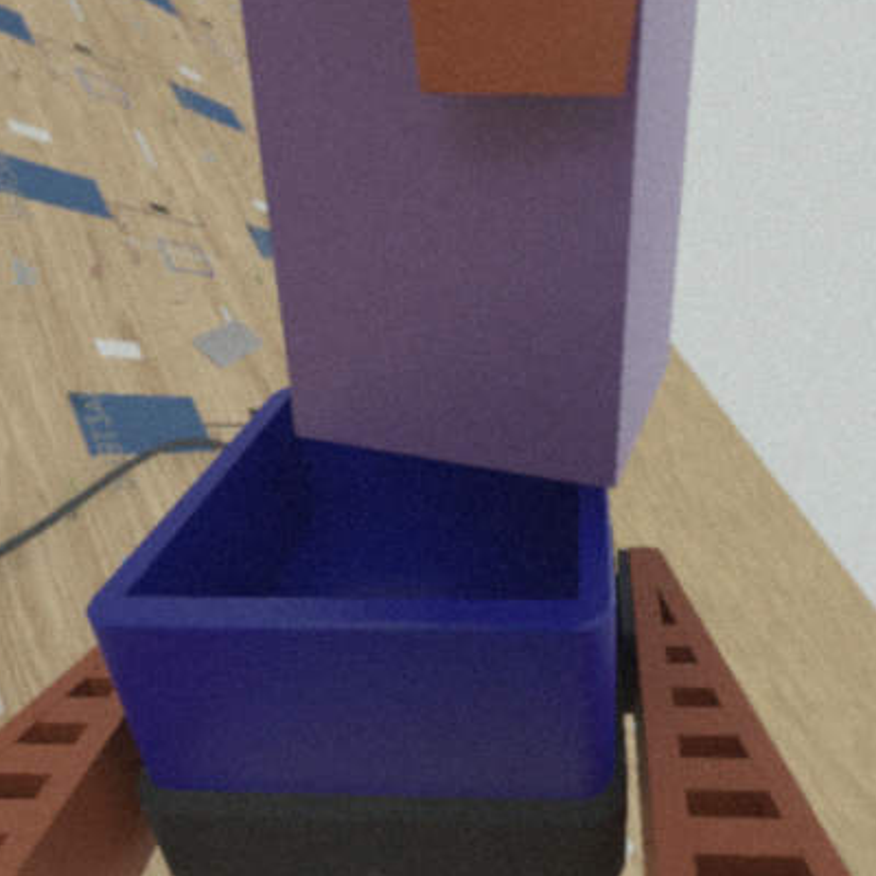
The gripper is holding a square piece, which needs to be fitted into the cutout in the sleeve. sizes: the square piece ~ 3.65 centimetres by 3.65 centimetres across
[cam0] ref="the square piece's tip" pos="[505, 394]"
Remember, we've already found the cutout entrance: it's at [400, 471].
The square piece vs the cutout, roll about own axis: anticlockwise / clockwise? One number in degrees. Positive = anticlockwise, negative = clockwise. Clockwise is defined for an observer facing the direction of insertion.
-14.4
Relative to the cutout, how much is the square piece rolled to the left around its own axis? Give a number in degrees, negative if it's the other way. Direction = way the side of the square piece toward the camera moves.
14.4
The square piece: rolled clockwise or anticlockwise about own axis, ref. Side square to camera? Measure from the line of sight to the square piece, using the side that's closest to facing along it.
Clockwise
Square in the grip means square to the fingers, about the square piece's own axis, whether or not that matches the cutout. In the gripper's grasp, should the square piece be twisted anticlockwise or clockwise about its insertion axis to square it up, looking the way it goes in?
Anticlockwise
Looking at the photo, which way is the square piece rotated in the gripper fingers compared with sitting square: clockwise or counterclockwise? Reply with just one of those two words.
clockwise
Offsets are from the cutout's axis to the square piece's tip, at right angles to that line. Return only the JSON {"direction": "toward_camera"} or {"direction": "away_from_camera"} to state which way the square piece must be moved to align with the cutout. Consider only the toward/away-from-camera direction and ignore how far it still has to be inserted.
{"direction": "toward_camera"}
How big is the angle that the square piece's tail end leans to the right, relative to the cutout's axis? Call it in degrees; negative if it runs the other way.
3.1
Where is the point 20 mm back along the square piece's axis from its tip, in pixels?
[503, 238]
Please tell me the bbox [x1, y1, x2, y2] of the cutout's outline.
[122, 390, 580, 600]
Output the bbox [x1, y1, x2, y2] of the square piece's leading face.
[295, 336, 668, 488]
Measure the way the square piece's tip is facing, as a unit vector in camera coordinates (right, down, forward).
[-0.01, 0.93, 0.37]
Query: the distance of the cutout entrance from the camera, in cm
8.5 cm
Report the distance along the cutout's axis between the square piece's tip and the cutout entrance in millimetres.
3.9 mm
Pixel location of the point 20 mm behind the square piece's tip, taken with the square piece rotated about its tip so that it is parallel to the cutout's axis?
[495, 240]
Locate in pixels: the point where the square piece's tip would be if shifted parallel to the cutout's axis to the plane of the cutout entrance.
[506, 421]
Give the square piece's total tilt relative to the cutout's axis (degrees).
4.1
